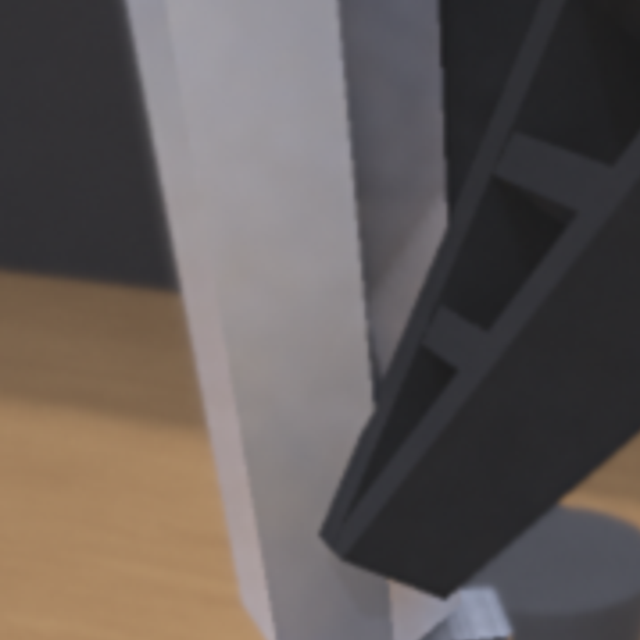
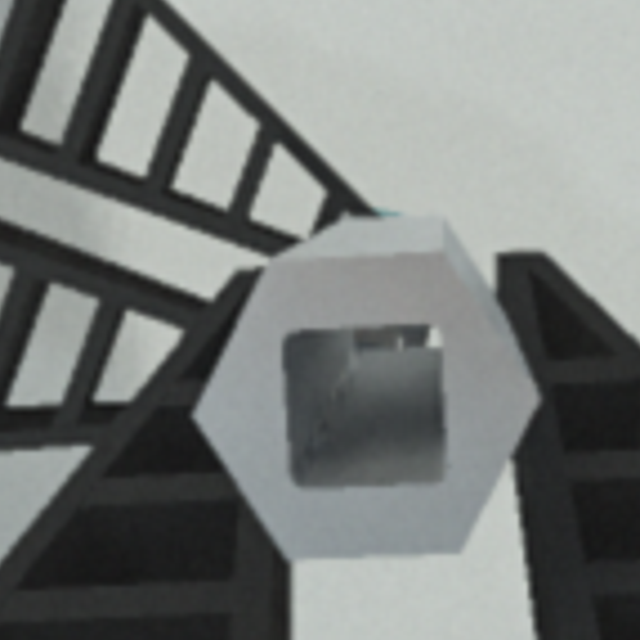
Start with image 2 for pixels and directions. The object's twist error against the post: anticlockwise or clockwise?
The twist error is anticlockwise.
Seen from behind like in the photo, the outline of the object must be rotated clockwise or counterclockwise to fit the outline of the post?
clockwise
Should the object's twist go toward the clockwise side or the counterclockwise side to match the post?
clockwise
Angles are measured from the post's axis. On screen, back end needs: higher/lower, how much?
Lower, 2°
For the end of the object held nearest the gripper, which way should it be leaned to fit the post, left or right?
right
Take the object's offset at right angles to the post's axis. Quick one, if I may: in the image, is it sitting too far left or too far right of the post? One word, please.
right
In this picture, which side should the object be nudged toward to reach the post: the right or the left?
It should be nudged toward the left.
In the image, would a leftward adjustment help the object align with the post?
Yes
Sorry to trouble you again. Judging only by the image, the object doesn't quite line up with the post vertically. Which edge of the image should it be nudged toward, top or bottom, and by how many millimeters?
Bottom, 6.1 mm
